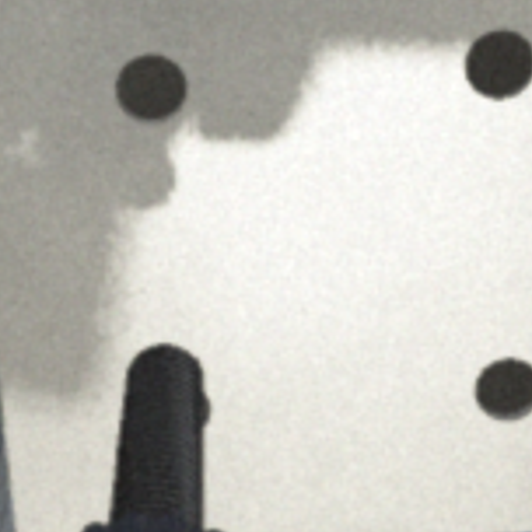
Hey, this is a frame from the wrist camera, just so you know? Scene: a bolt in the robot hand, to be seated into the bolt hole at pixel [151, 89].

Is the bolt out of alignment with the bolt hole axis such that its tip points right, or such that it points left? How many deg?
0 degrees
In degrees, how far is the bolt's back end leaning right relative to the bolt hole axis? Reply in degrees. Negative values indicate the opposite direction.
0
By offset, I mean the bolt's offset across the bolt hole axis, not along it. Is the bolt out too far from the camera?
Yes
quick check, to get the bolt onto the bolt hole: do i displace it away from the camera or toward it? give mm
toward the camera, 18.7 mm
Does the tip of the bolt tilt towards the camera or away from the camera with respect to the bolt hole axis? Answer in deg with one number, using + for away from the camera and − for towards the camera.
0
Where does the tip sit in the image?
[164, 378]
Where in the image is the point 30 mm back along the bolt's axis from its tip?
[156, 520]
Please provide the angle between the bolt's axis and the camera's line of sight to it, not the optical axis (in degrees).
23 degrees
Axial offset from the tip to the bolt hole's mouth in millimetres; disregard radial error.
Can't tell exactly when looking along the axis: roughly 23 to 46 mm. A side view would help.
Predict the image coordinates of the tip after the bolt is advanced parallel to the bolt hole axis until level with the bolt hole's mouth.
[173, 245]
